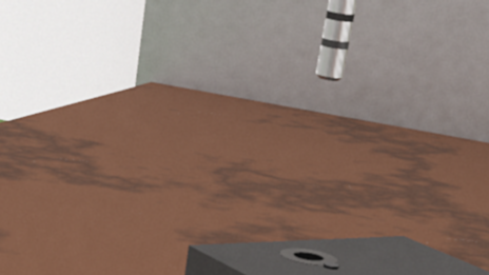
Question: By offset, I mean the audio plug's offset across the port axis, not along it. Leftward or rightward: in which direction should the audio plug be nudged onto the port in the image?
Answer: Rightward
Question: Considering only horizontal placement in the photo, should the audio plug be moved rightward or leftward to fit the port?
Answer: It should be moved rightward.
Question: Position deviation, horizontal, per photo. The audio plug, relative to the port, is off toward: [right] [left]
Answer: Left
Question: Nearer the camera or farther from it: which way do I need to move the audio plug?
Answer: Nearer the camera.
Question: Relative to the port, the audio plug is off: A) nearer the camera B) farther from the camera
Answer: B
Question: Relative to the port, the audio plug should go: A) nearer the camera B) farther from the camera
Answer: A
